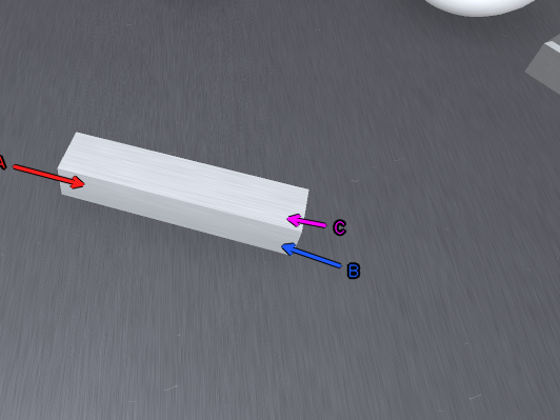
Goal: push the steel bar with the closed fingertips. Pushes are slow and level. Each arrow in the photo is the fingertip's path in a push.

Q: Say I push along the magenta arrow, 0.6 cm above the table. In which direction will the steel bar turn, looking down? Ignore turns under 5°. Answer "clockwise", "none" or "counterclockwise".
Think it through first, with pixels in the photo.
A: The push goes from (324, 225) to (289, 218).
In the photo, it goes mostly left.
The center of mass is at (180, 191). Projected to the push's height, it's at (179, 199).
The push's line passes through the center of mass.
Pushing left, through the center of mass, slides it with almost no turn.
Answer: none
